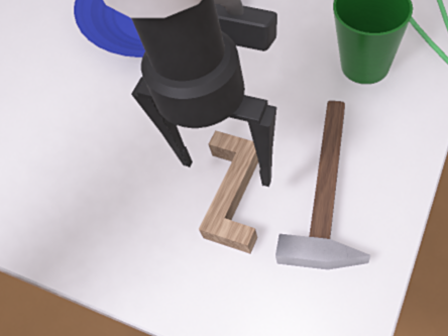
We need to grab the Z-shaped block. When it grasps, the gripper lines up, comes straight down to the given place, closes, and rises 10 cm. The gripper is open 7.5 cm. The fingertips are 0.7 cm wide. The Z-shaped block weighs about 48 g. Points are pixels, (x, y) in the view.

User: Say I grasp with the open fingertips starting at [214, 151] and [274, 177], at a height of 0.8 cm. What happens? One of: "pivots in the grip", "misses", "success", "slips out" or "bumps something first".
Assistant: bumps something first
